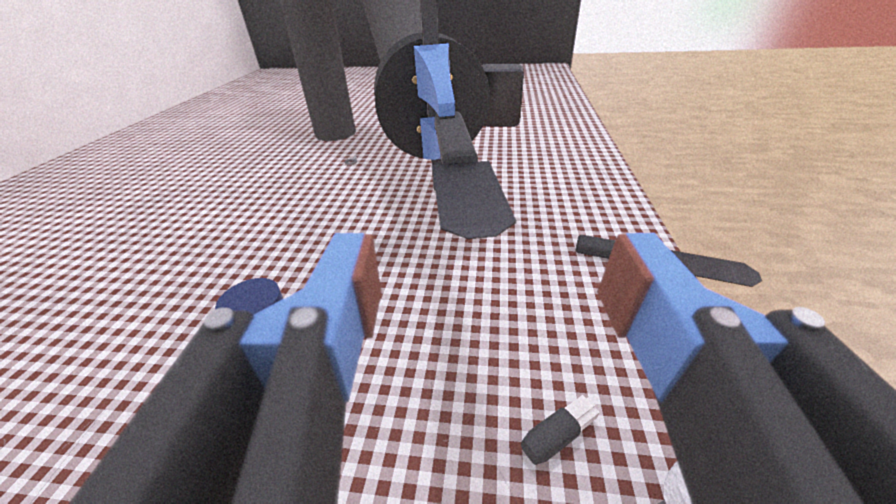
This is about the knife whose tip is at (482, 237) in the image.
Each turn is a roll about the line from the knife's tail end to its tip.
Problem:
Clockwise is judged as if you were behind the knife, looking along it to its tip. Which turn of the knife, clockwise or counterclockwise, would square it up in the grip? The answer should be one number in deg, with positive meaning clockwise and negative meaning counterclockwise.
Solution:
0

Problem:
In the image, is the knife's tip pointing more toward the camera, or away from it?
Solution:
toward
